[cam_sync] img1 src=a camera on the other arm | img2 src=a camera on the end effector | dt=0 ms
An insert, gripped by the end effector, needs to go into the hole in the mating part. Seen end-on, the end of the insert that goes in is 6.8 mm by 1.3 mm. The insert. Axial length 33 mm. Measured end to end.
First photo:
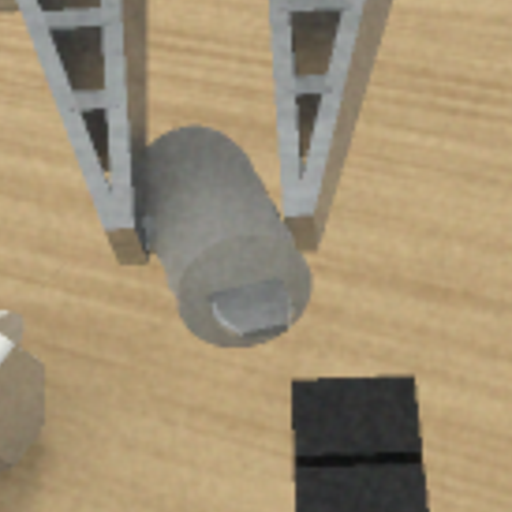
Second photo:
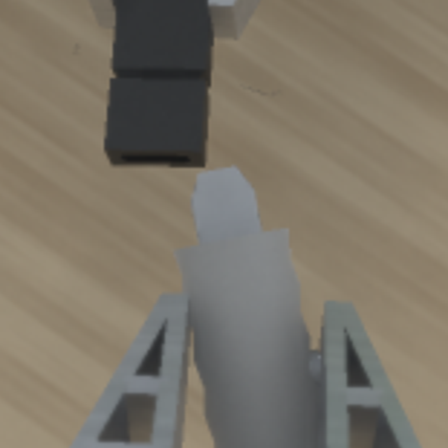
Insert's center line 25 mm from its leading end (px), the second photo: [263, 409]
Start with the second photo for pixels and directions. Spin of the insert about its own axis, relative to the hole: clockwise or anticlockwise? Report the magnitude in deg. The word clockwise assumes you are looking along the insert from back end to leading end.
Clockwise, 3.7°
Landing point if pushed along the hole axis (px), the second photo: [218, 142]
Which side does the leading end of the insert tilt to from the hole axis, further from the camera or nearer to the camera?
Nearer
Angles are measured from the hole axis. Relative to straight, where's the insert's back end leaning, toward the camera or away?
It's leaning away from the camera.
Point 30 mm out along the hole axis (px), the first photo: [336, 167]
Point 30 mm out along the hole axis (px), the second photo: [134, 436]
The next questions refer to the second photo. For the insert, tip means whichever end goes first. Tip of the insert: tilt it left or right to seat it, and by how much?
Right by 14.8°
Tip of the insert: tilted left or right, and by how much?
Left by 14.8°
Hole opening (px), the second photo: [155, 158]
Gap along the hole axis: 3.0 mm
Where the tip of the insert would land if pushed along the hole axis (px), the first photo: [264, 358]
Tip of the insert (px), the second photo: [217, 169]
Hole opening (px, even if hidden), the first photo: [352, 396]
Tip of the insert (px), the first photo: [264, 332]
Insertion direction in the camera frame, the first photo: [0.07, 0.77, -0.64]
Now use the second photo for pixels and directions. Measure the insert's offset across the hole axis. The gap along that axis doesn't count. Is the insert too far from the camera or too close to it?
Too close to the camera, by 6.2 mm.
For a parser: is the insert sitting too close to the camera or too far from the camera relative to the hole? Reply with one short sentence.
It is too close to the camera.
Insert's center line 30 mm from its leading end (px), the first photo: [196, 187]
